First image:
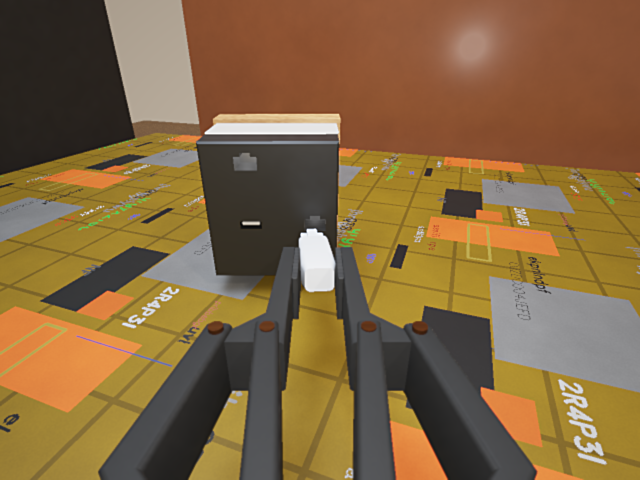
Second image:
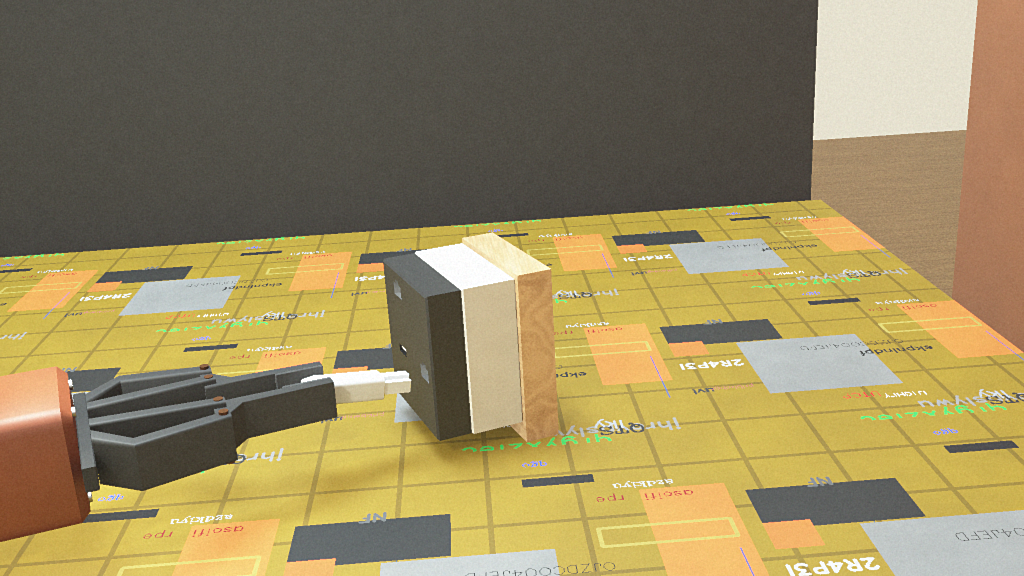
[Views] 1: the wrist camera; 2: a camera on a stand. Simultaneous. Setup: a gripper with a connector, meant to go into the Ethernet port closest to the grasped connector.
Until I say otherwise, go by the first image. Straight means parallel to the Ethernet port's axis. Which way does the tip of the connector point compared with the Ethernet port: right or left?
Left
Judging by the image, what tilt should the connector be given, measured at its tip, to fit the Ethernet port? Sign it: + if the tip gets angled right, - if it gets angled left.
4°
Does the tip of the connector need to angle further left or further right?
Further right
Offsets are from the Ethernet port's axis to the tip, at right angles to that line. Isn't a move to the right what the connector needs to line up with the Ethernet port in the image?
Yes
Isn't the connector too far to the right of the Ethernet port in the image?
No
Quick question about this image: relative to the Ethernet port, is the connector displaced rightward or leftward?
It's displaced leftward.
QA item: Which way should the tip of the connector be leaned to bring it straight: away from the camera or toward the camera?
The tip should be leaned 10° toward the camera.
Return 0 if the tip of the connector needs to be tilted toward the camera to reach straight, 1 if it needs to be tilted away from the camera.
0
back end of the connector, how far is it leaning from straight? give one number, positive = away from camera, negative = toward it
-10°
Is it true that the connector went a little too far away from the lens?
Yes
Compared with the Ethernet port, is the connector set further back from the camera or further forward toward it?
Further back
